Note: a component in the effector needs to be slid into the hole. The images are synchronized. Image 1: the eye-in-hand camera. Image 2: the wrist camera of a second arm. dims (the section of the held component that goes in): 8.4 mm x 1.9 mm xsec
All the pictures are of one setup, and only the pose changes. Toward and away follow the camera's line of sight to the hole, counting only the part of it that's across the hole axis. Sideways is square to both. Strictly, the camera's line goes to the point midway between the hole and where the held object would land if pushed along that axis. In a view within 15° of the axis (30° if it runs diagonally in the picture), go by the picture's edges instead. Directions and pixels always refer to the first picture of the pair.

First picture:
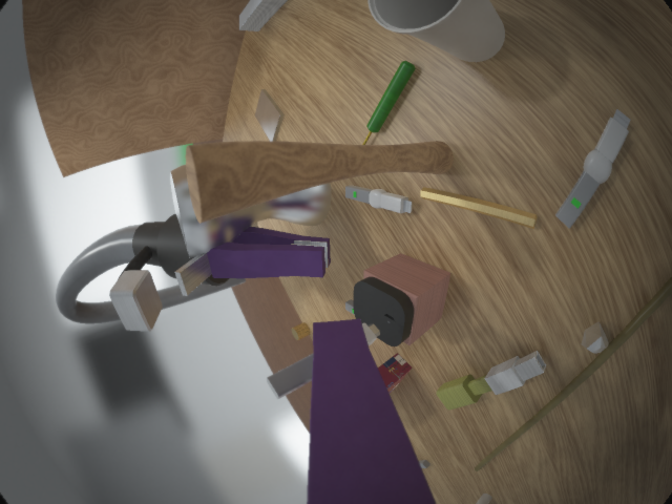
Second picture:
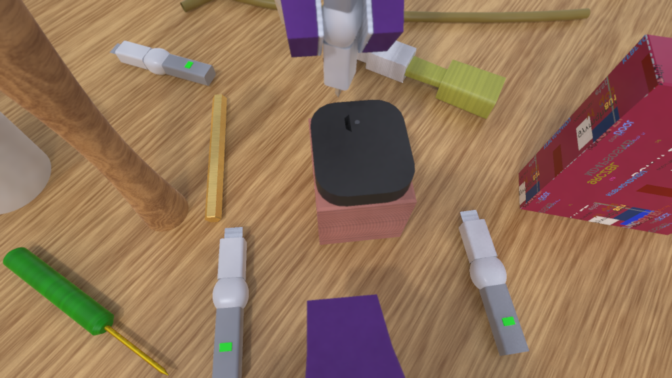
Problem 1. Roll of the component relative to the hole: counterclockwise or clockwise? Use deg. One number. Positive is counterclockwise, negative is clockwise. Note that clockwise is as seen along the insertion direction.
-26
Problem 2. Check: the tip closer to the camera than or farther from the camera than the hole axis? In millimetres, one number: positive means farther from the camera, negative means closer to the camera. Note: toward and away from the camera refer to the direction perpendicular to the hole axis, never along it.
-5
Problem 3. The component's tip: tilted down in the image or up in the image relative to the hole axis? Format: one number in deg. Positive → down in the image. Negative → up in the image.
0
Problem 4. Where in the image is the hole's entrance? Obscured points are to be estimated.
[389, 317]
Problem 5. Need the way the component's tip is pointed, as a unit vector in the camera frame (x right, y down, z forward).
[0.78, -0.28, 0.56]

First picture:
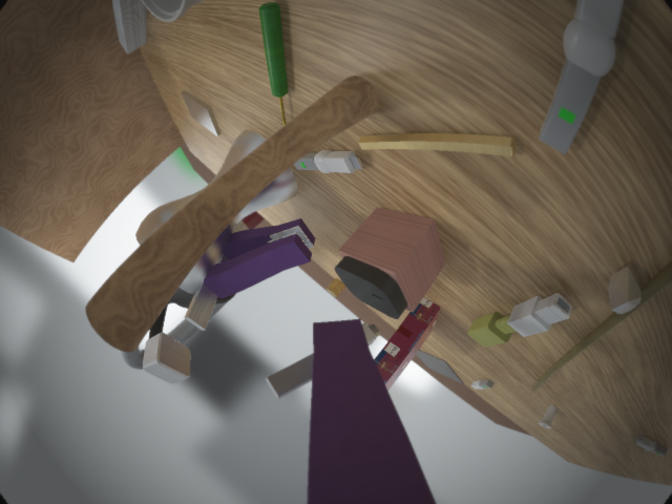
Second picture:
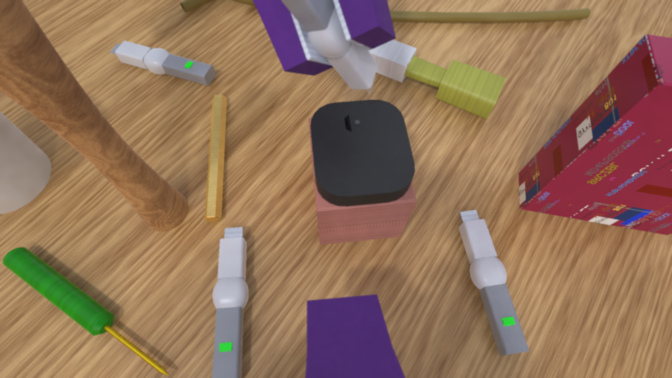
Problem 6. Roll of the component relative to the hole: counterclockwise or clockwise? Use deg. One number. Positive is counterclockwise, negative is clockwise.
-27
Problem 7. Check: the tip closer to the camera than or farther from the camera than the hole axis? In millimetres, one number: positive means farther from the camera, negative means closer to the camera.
4
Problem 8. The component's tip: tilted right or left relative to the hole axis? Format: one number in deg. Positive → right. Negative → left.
17
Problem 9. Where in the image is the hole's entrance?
[376, 296]
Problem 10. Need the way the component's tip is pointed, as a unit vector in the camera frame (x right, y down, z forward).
[0.78, -0.28, 0.56]

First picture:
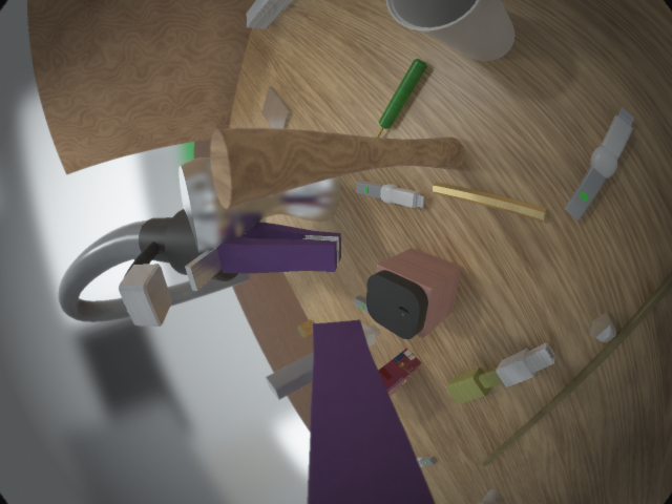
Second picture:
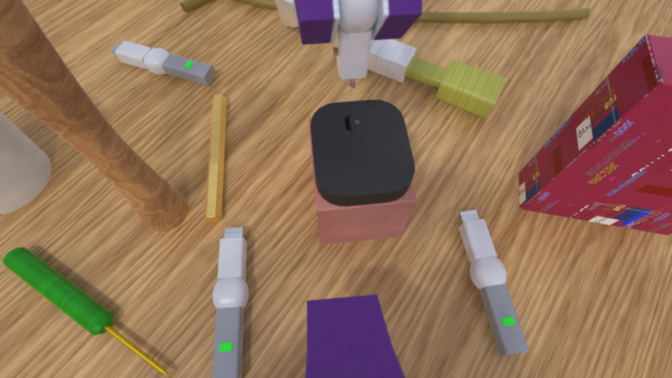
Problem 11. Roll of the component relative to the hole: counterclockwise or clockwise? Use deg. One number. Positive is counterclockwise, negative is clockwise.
0
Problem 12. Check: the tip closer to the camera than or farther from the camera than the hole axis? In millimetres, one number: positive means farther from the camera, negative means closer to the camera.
0
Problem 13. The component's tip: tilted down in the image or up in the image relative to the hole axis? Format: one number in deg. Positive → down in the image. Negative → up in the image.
0
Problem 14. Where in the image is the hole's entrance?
[404, 309]
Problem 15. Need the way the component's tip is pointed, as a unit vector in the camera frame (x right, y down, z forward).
[0.78, -0.28, 0.56]

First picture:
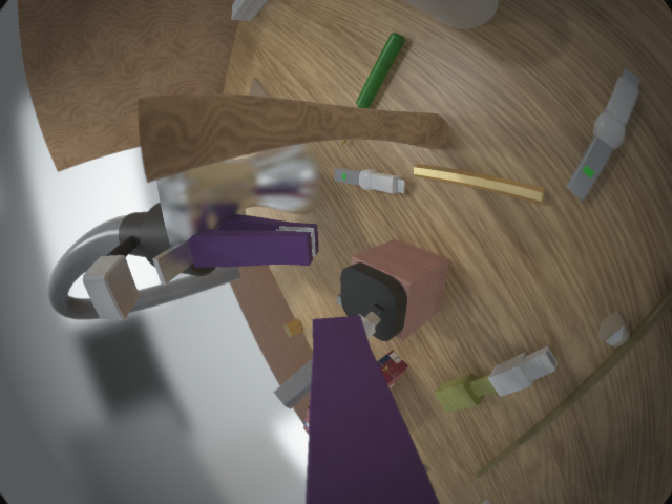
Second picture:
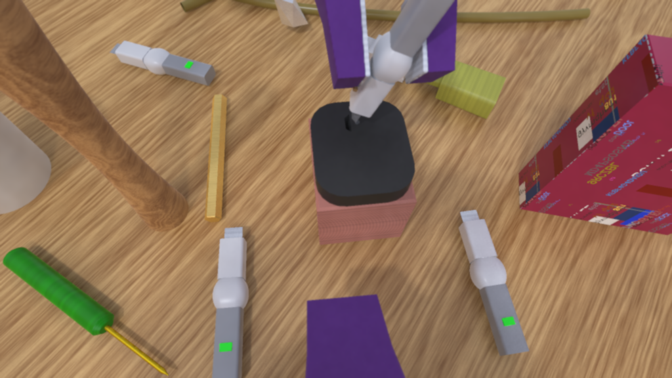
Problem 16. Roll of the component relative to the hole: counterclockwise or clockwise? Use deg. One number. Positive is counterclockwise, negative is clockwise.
-10
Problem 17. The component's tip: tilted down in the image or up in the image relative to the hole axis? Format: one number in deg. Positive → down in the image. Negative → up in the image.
-13
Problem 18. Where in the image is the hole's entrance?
[379, 307]
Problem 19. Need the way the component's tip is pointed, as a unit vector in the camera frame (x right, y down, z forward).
[0.72, -0.59, 0.37]

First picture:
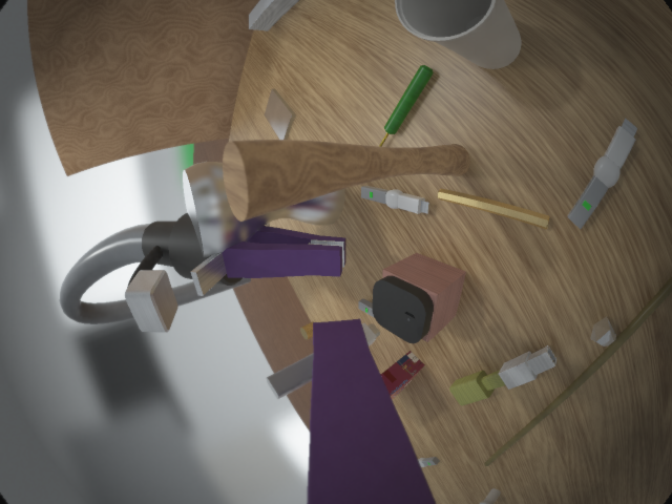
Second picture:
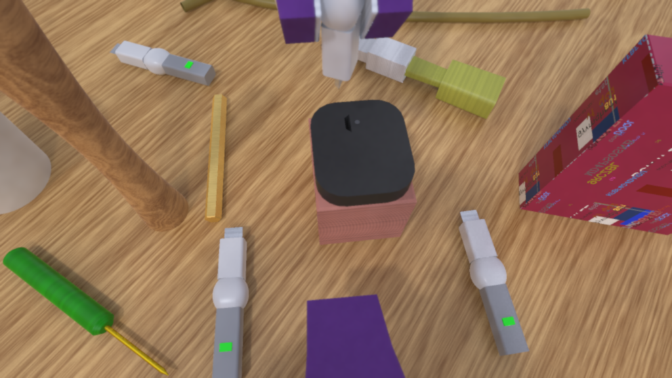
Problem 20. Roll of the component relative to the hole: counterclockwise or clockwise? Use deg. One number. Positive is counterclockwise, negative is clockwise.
-24
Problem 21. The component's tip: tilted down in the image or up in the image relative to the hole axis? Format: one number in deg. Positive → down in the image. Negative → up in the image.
0
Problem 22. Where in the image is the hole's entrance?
[409, 314]
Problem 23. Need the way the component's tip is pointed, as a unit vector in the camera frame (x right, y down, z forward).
[0.78, -0.28, 0.56]

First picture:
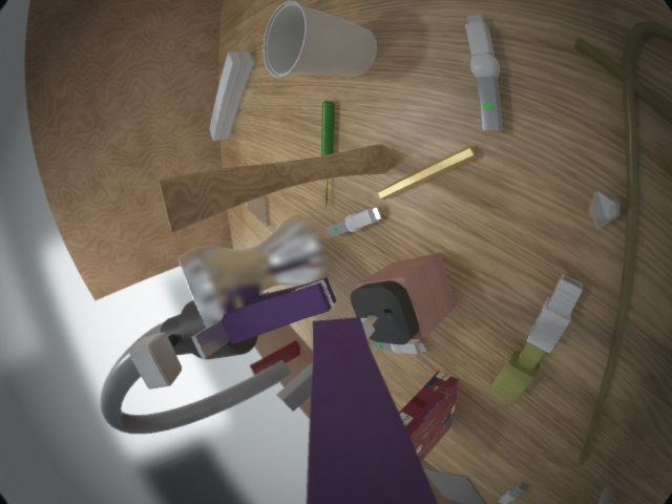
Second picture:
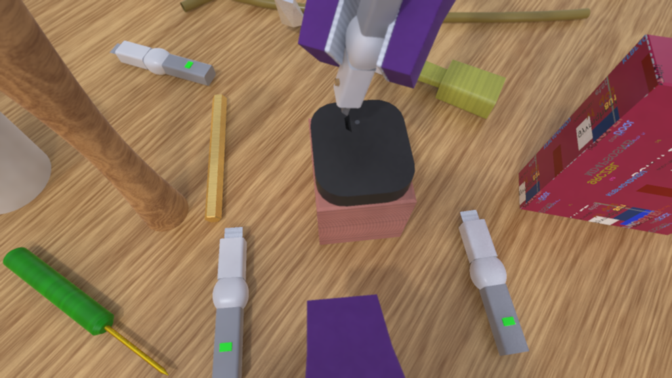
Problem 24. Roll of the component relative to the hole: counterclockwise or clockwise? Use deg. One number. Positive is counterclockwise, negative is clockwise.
2
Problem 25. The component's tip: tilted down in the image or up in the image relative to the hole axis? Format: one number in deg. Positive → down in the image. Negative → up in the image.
-11
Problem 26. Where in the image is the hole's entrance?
[387, 311]
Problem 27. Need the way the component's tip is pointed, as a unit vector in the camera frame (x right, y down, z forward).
[0.67, -0.51, 0.55]
